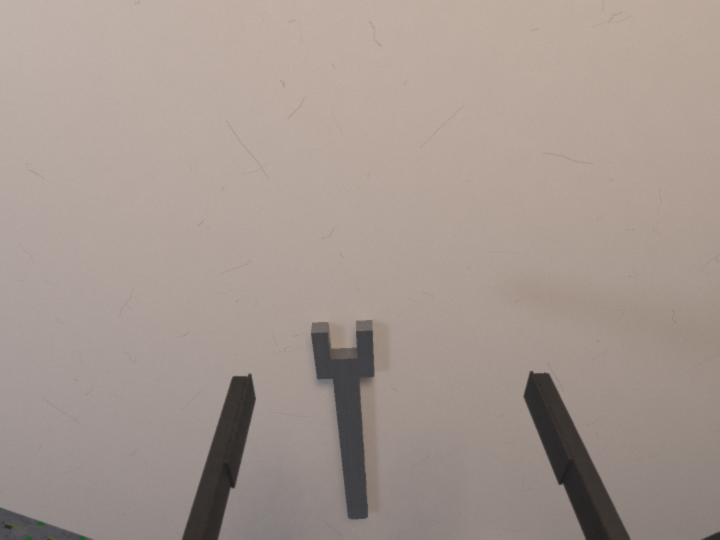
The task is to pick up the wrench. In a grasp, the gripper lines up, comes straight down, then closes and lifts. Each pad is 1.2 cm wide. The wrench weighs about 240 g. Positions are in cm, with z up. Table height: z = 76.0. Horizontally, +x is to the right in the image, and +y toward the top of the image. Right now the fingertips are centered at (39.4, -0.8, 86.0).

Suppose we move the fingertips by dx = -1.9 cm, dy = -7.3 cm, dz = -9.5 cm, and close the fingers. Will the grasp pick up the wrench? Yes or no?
Yes
